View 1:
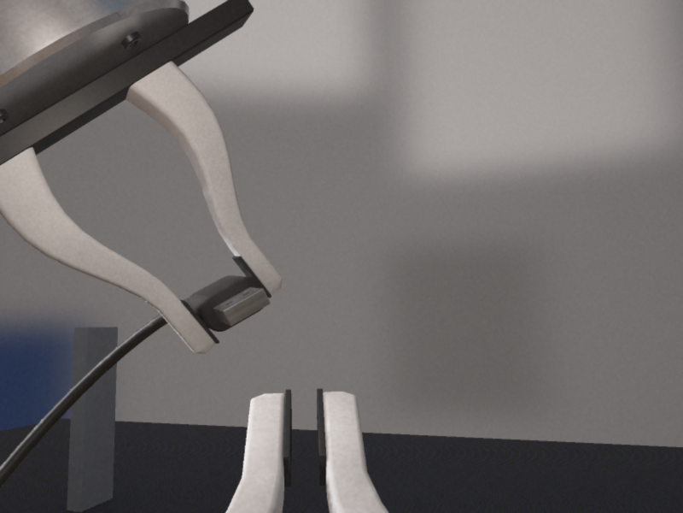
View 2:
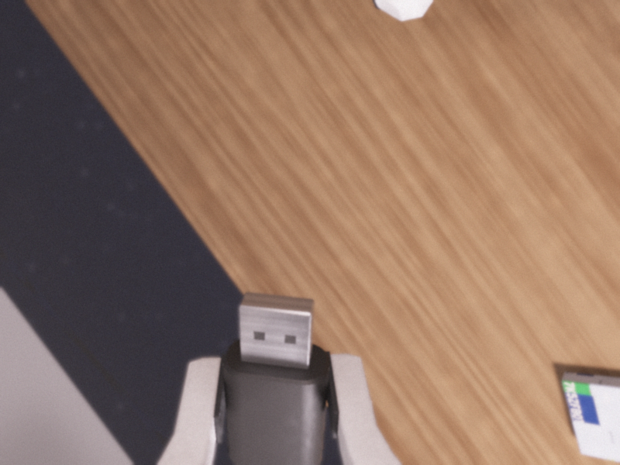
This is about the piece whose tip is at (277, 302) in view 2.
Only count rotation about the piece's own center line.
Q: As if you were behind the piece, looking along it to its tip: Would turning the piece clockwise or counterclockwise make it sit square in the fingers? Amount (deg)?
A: Clockwise, 11 degrees
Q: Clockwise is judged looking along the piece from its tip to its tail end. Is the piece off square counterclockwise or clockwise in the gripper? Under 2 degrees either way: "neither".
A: Clockwise
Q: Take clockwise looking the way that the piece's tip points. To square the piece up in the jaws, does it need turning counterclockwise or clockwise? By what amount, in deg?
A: Clockwise, 11 degrees
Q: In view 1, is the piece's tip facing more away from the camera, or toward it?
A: Toward
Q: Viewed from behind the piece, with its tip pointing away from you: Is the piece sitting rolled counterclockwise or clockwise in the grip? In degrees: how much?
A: Counterclockwise, 11 degrees
